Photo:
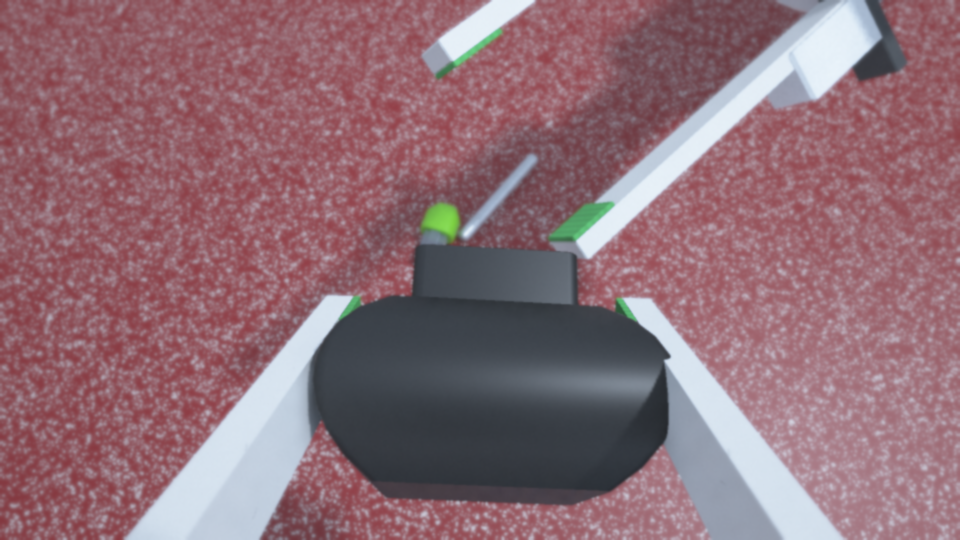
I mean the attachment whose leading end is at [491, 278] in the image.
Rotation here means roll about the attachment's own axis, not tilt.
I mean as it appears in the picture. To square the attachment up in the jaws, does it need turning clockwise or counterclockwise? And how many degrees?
counterclockwise, 4°
